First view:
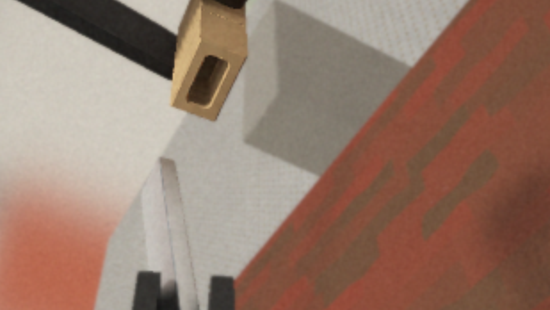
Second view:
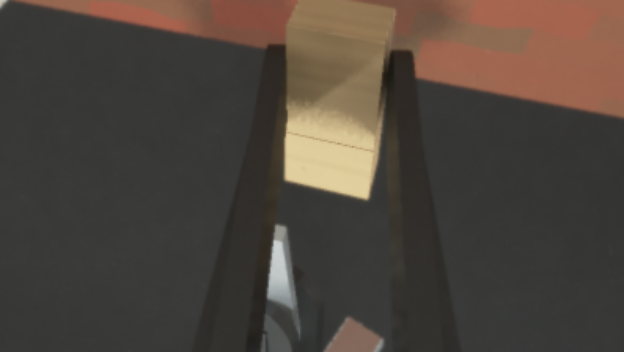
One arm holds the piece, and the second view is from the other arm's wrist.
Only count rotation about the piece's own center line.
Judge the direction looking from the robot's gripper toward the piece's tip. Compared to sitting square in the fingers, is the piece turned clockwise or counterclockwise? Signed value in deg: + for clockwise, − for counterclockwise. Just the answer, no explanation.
20.3

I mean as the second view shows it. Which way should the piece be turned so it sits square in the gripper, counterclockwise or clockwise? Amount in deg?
20.3° clockwise
